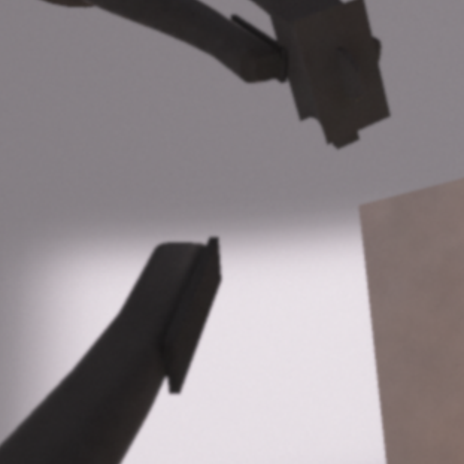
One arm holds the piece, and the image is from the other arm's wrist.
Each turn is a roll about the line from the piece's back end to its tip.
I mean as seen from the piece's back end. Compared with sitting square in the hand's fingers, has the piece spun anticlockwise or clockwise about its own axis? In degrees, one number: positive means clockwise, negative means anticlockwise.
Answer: 18
